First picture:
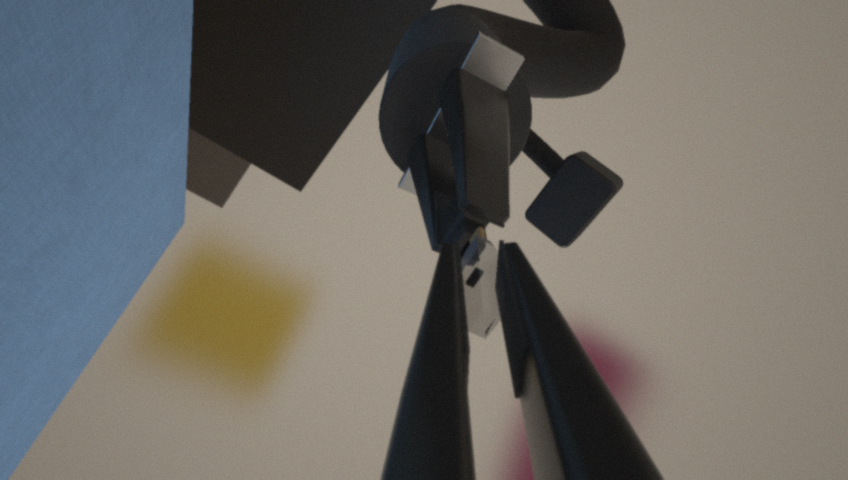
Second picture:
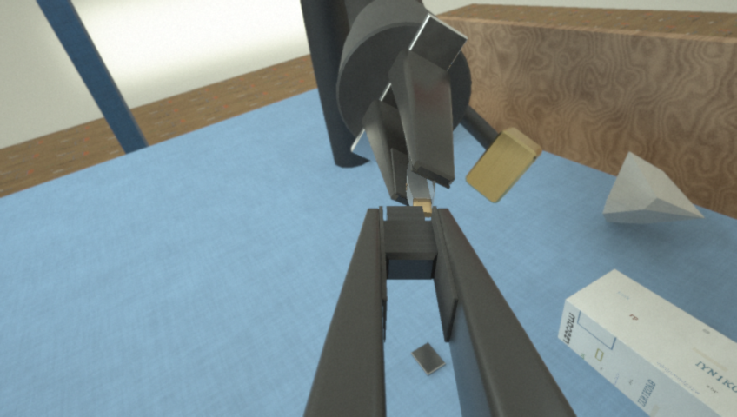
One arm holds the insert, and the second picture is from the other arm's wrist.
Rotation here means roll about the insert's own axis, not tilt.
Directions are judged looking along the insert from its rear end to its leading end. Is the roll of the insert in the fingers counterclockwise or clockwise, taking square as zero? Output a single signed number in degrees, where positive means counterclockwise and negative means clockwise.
-29

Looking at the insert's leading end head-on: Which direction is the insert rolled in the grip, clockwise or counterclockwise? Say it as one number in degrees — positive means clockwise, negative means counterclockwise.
-29

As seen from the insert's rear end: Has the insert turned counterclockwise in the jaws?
No

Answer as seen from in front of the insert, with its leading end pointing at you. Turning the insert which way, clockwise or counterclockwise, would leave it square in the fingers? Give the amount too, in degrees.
Clockwise, 29 deg
